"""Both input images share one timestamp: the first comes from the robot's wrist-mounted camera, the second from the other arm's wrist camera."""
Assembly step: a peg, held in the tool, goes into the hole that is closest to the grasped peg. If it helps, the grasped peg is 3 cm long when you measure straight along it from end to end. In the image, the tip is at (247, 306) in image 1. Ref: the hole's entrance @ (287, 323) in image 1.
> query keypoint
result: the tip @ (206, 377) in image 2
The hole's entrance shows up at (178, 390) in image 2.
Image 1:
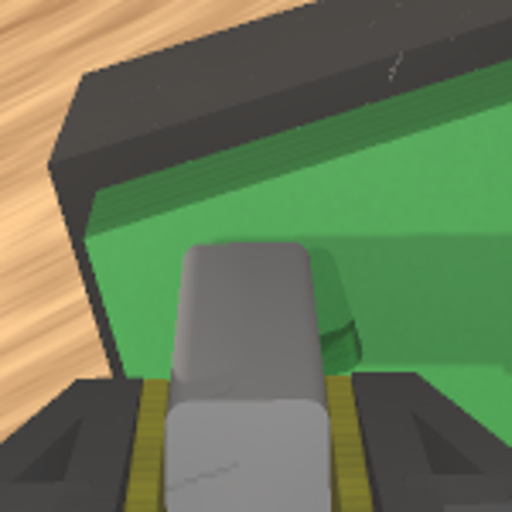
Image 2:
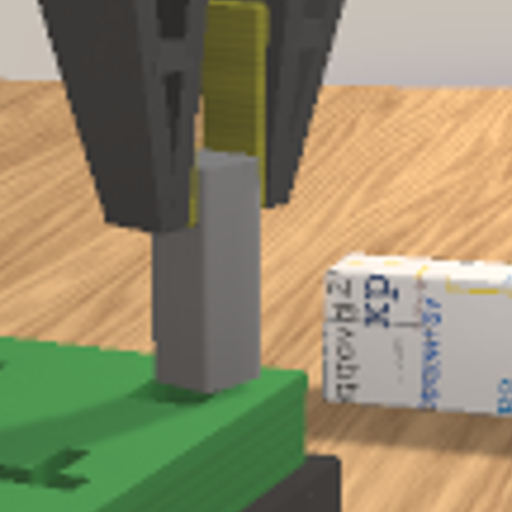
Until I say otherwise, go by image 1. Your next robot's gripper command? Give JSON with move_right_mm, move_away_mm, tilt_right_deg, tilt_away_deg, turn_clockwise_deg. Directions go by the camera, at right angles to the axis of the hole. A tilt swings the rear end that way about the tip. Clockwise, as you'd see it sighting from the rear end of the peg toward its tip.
{"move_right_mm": 3.4, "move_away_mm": 2.3, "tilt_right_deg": 1, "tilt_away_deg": -1, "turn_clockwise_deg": -17}
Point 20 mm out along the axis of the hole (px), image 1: (298, 431)
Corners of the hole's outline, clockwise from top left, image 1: (206, 281), (329, 242), (367, 365), (244, 404)
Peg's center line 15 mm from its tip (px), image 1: (247, 385)
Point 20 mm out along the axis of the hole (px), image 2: (175, 245)
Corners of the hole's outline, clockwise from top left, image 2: (121, 397), (160, 374), (233, 383), (197, 406)
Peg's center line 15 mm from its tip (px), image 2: (205, 269)
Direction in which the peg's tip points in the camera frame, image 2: [0.03, 0.92, 0.39]
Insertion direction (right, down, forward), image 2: [0.04, 0.92, 0.40]
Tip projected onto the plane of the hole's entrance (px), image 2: (206, 387)
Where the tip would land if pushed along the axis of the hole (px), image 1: (246, 300)

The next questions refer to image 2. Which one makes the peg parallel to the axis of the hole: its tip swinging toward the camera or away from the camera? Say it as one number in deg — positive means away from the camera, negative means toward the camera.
1

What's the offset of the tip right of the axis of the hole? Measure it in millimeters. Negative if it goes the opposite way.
4
